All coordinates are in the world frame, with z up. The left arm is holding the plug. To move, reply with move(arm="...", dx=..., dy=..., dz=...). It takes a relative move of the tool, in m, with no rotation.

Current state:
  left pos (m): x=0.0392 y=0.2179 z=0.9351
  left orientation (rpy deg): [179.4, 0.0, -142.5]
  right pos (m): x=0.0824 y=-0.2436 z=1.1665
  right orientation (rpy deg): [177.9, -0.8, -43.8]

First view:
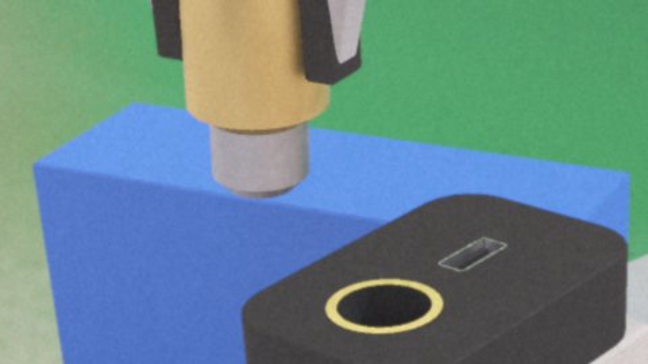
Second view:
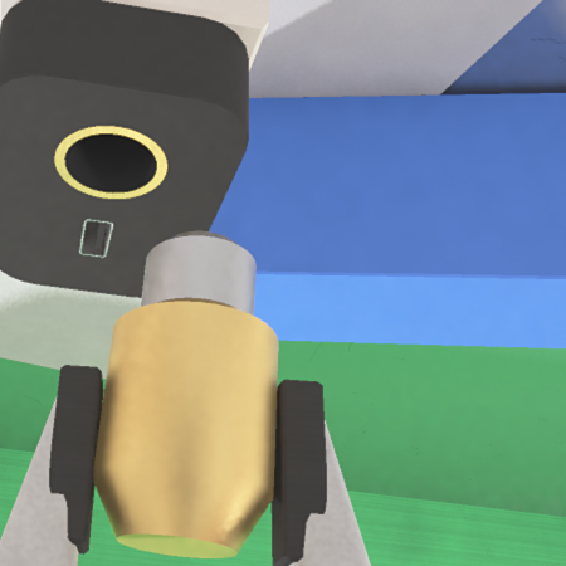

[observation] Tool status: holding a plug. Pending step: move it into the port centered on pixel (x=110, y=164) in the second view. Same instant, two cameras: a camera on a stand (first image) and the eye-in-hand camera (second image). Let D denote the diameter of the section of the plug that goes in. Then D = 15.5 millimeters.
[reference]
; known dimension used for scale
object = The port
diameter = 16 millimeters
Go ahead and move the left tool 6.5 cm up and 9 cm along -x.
move(arm="left", dx=-0.0900, dy=0.0000, dz=0.0650)
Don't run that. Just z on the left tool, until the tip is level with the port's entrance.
move(arm="left", dx=0.0000, dy=0.0000, dz=-0.0231)
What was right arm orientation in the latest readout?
[177.9, -0.8, -43.8]
